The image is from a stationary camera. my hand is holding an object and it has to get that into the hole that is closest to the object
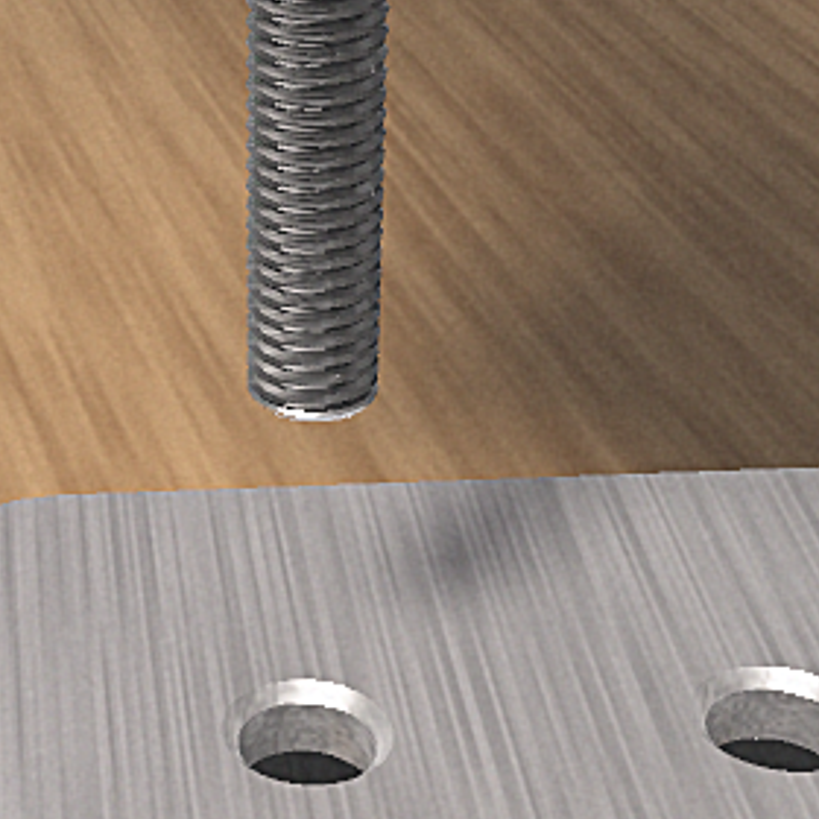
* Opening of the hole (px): (306, 731)
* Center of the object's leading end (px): (312, 390)
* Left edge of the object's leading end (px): (247, 388)
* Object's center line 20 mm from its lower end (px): (314, 191)
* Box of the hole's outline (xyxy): [237, 689, 376, 774]
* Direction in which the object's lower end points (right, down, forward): [0.08, 0.90, 0.44]
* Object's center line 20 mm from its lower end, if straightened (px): (314, 190)
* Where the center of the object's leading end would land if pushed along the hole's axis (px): (308, 730)
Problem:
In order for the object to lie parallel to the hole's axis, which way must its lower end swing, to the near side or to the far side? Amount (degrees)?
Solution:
0.2° to the near side
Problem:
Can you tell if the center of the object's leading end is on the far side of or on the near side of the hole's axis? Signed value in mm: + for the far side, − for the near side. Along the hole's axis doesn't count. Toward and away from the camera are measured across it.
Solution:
0.0
